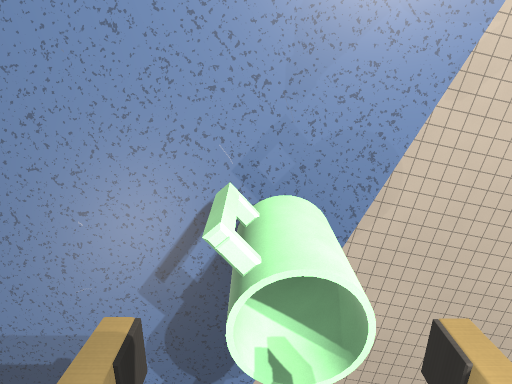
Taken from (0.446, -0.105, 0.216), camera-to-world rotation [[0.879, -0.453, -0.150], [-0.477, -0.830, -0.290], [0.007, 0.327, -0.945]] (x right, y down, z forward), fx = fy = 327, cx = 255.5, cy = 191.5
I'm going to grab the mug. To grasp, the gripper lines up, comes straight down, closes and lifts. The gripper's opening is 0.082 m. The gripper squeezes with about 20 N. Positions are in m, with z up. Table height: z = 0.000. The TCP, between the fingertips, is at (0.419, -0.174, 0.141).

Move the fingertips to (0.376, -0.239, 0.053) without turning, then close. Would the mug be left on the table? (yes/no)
yes

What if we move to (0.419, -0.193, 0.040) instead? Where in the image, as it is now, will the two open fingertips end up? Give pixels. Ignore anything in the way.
(216, 237) and (352, 238)

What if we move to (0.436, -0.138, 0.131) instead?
(133, 206) and (426, 208)

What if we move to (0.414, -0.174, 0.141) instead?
(131, 350) and (410, 351)
